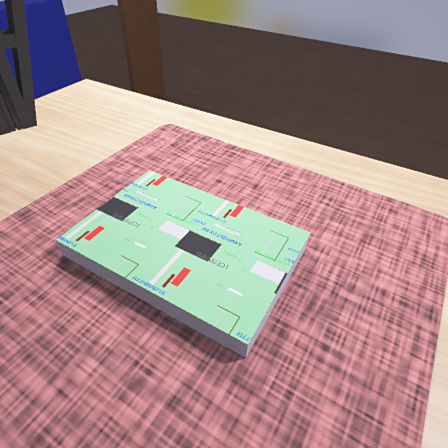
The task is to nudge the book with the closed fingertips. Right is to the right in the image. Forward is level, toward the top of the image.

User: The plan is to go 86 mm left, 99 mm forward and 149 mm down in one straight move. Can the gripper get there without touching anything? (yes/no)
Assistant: yes
